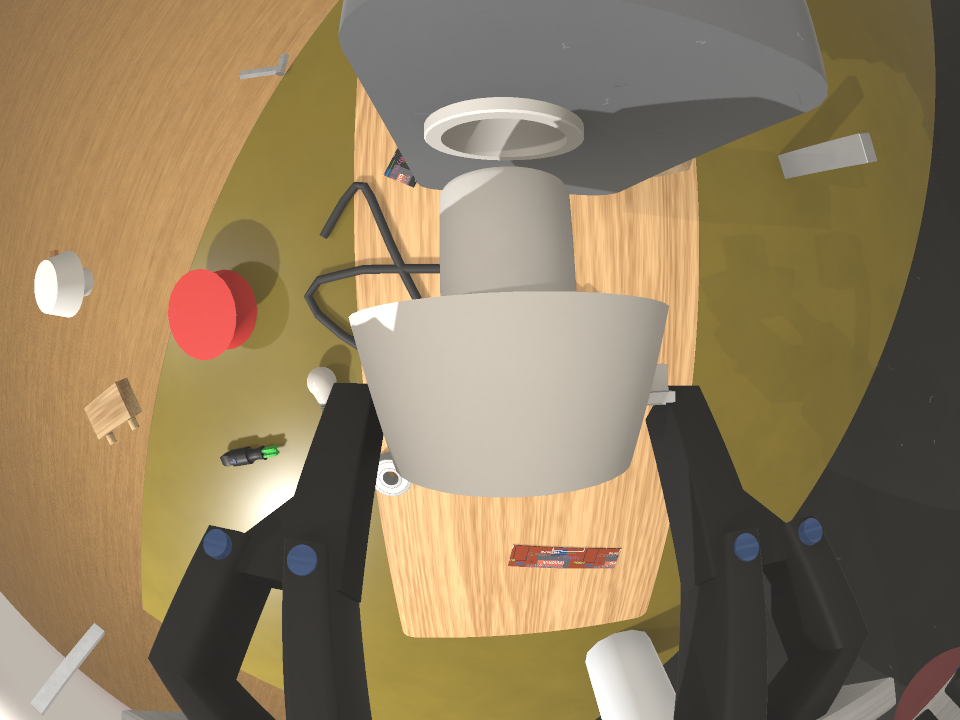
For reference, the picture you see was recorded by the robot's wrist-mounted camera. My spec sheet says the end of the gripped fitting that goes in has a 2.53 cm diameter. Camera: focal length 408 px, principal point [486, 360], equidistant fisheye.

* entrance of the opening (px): [503, 140]
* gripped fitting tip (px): [504, 193]
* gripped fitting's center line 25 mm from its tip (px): [509, 319]
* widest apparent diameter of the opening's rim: 126 px
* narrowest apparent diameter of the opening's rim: 38 px
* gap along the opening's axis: 11.9 mm
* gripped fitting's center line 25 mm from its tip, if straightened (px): [503, 319]
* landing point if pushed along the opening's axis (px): [504, 137]
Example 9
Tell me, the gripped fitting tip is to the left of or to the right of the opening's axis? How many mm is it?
right, 0.1 mm
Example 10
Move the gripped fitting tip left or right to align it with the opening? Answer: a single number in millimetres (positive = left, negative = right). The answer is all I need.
+0.1
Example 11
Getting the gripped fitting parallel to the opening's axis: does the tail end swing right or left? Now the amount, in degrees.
left, 3°
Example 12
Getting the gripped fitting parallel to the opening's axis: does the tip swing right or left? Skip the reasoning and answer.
right
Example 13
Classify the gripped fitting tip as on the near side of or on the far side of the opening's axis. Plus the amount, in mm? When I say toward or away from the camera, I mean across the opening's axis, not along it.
near side, 2.0 mm
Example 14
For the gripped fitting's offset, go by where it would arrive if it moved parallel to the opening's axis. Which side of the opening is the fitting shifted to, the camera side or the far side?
The camera side, 2.0 mm.
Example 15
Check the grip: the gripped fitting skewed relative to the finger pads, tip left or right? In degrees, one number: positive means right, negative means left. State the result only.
-2
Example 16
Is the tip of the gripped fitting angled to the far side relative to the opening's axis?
yes
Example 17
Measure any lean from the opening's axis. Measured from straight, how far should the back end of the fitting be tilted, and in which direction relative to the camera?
12°, away from the camera
